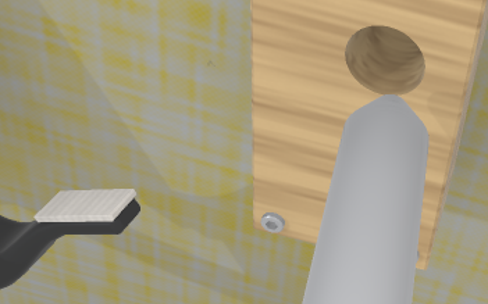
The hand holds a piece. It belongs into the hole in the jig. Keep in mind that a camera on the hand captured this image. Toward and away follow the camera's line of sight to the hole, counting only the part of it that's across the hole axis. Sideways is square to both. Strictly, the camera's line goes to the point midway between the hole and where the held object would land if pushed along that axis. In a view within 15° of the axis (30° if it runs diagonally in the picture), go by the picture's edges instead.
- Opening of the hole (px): [385, 61]
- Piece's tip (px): [391, 107]
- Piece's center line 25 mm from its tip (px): [377, 192]
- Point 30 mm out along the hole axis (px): [345, 153]
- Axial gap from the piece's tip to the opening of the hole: 10.2 mm
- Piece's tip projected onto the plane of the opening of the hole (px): [402, 78]
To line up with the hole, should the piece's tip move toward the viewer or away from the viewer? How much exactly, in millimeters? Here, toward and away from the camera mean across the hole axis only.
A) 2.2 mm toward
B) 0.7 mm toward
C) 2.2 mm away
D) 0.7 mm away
A
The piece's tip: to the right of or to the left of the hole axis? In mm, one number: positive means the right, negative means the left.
4.6
